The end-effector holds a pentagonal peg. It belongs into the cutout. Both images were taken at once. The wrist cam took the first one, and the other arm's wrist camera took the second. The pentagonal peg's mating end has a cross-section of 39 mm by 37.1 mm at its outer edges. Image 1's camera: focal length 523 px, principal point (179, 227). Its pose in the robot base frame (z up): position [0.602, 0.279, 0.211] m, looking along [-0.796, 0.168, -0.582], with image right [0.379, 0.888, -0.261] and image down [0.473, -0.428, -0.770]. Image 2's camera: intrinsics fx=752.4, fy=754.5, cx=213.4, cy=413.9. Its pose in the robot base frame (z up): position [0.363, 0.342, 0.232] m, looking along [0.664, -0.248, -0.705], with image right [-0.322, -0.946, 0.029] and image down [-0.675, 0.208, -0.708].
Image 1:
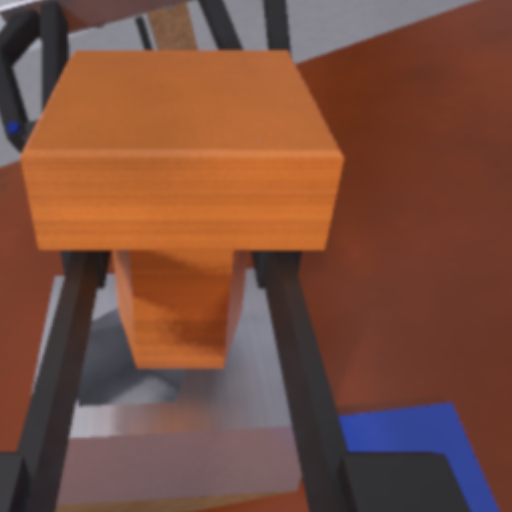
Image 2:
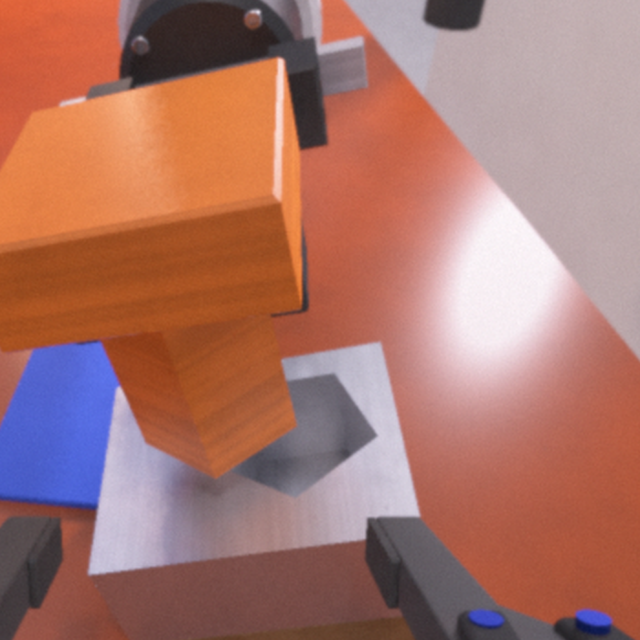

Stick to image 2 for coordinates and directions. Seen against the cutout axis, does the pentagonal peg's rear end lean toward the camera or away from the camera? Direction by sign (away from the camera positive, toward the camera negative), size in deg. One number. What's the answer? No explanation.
0

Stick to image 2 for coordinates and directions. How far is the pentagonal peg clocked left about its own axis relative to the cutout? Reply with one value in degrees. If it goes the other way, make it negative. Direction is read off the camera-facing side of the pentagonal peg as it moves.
+3

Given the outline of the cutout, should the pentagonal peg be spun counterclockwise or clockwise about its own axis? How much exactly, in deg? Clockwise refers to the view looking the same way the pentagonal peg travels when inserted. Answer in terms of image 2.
counterclockwise, 3 degrees
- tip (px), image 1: (180, 324)
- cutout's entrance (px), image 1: (128, 352)
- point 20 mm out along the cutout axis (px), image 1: (124, 306)
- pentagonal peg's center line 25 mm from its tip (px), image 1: (180, 260)
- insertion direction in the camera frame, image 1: [0.00, 0.81, 0.59]
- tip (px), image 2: (221, 416)
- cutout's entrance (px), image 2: (290, 429)
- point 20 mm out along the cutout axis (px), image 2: (276, 373)
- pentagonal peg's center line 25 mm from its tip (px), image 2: (196, 342)
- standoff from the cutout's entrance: 1.00 cm
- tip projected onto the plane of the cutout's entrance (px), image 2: (229, 442)
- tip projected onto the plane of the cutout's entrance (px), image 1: (180, 346)

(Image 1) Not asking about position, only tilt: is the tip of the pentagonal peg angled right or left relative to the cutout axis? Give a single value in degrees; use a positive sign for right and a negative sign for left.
0
